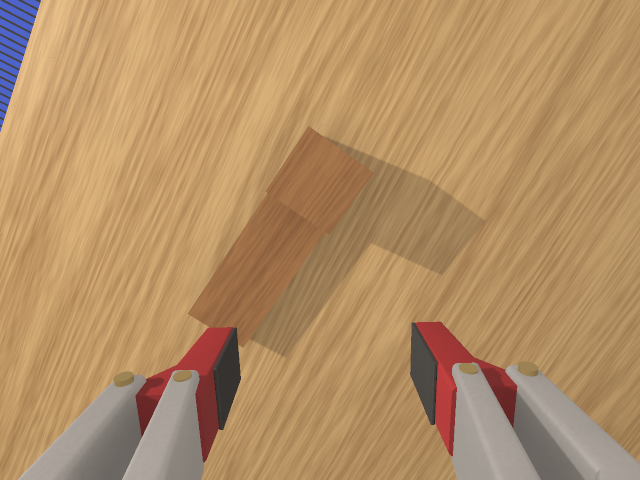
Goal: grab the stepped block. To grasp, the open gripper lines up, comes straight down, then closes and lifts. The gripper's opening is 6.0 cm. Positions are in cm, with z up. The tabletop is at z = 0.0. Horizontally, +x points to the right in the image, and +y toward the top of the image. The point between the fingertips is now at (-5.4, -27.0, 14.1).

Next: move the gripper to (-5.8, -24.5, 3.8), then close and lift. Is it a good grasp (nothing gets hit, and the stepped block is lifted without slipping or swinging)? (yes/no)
no

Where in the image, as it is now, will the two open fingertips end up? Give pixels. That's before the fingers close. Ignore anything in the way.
(265, 226) and (365, 224)

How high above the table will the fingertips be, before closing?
3.8 cm
